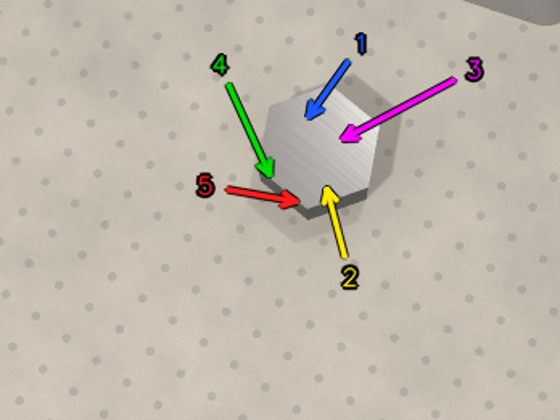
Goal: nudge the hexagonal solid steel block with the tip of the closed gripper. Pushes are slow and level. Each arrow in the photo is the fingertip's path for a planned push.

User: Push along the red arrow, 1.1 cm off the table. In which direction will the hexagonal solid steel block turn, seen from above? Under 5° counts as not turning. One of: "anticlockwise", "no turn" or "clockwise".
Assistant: anticlockwise
